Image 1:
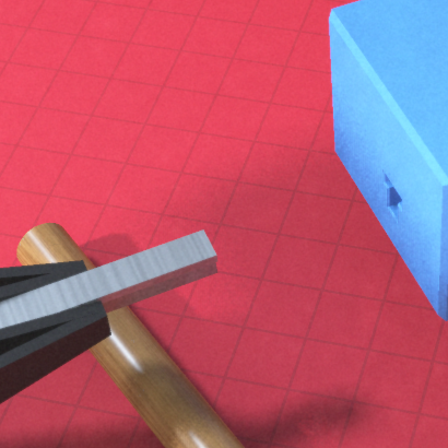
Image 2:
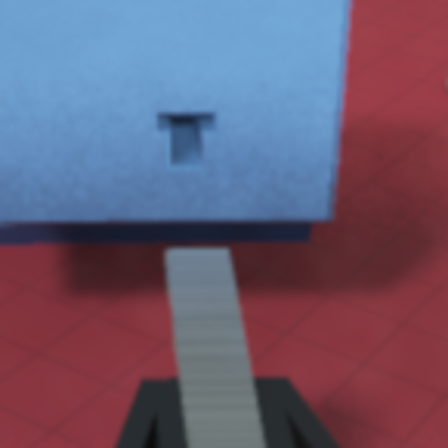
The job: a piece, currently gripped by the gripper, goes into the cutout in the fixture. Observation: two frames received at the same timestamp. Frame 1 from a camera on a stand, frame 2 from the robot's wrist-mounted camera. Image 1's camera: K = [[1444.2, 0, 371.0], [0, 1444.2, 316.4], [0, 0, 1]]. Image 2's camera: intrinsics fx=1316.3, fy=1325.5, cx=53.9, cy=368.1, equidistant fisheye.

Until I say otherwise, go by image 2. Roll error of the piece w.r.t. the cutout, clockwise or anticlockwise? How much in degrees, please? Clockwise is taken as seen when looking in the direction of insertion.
0°
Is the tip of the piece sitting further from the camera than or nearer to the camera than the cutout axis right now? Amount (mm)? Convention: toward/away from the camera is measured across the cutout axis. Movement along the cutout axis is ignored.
nearer, 0.4 mm
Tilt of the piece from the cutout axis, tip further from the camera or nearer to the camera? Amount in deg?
nearer, 2°
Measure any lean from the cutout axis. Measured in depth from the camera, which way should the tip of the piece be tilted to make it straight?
Away from the camera
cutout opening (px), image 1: (392, 200)
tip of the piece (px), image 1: (212, 254)
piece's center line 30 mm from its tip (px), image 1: (62, 308)
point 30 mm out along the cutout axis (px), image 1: (250, 248)
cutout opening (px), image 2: (185, 140)
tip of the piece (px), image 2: (196, 276)
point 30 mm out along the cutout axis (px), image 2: (203, 245)
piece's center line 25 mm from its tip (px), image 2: (215, 409)
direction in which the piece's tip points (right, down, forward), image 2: [0.01, -0.59, 0.81]
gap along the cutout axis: 37.3 mm
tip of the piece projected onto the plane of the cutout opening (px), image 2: (174, 140)
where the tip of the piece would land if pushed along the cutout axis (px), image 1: (389, 194)
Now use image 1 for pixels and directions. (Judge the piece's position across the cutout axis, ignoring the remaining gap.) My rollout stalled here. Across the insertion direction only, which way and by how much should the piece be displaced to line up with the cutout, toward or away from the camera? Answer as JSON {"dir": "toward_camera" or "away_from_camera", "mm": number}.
{"dir": "toward_camera", "mm": 0.9}
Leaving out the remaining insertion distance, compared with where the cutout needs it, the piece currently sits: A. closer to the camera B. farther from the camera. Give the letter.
B
